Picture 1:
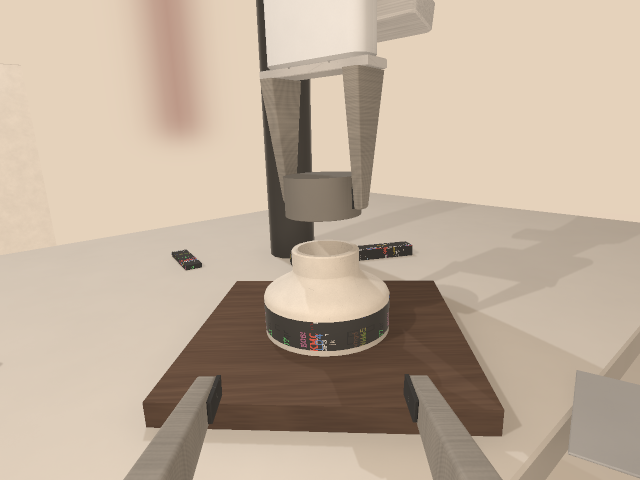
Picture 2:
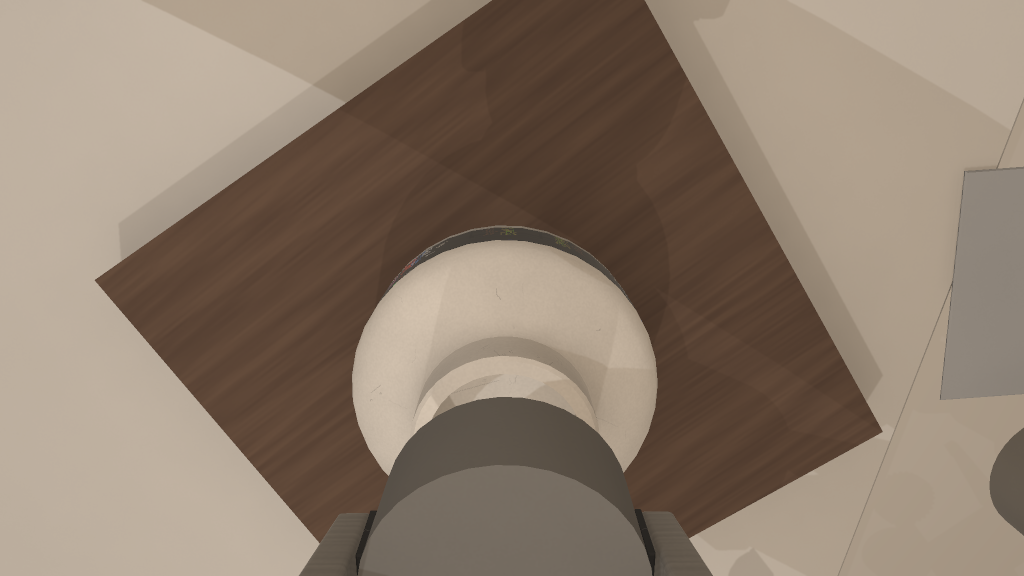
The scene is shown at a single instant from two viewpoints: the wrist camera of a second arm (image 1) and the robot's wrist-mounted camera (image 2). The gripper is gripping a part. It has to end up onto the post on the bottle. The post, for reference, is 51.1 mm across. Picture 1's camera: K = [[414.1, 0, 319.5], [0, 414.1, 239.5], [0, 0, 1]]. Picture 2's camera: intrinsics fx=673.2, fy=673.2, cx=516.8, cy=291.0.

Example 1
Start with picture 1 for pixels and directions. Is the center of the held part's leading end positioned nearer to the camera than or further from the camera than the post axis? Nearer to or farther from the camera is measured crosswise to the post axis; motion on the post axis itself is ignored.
nearer

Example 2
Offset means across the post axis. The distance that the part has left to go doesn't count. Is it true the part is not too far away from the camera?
Yes

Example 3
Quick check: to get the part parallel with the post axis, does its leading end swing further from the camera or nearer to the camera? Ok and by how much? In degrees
0 degrees

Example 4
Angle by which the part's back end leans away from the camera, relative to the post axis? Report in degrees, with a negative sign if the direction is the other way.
0

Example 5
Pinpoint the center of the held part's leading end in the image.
[323, 214]

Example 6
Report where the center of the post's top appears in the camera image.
[325, 247]

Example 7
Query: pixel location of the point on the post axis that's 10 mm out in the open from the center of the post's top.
[324, 234]

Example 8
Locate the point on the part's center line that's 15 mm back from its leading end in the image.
[322, 194]

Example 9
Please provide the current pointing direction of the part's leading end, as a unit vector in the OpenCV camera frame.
[0.04, 0.97, 0.24]

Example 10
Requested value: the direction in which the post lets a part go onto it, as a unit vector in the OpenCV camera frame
[0.03, 0.97, 0.25]

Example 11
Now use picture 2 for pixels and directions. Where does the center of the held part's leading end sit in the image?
[506, 508]

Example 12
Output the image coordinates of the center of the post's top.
[505, 446]

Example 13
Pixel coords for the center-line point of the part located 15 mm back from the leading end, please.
[506, 549]

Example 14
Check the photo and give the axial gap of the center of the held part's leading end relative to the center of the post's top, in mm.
26.1 mm

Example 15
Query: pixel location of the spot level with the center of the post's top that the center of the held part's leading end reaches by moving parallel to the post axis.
[506, 451]

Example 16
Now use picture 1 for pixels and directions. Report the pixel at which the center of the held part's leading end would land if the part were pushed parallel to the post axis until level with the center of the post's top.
[324, 248]
